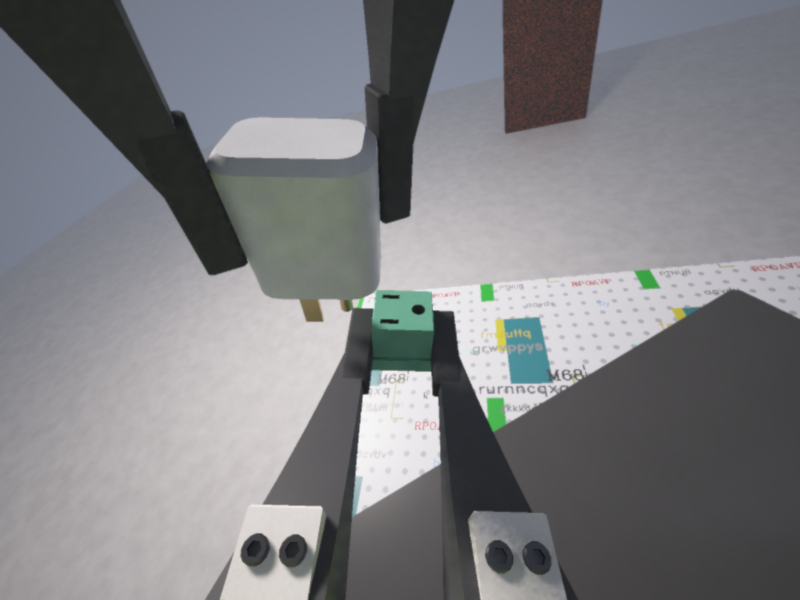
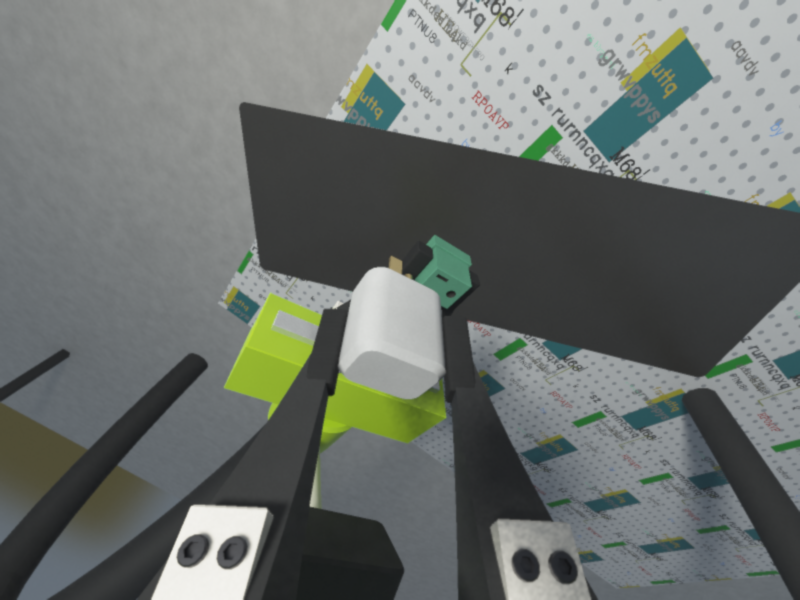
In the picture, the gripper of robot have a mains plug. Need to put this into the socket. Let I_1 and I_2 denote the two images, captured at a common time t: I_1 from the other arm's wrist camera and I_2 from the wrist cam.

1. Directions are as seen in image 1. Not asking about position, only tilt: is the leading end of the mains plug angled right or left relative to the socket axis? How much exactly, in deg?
0°

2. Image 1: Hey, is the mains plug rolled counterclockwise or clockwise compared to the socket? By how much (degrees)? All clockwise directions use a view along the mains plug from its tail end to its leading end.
Counterclockwise, 2°

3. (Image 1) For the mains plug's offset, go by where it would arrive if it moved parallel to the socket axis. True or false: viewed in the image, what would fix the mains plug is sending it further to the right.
True

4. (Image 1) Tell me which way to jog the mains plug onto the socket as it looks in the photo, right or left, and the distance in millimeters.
Right, 27 millimeters
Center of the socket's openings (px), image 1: (403, 309)
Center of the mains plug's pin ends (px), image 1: (331, 307)
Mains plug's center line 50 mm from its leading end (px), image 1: (305, 185)
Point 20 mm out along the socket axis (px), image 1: (404, 271)
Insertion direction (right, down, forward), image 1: [-0.02, 0.66, 0.75]
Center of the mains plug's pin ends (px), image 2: (398, 271)
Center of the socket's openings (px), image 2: (442, 289)
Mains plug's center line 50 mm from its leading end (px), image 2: (393, 350)
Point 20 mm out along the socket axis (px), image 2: (444, 316)
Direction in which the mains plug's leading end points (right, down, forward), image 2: [0.03, -0.71, 0.70]
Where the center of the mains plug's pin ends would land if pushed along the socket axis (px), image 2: (398, 269)
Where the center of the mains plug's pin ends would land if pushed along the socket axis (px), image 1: (332, 311)

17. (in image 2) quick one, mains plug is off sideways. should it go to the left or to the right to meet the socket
to the right
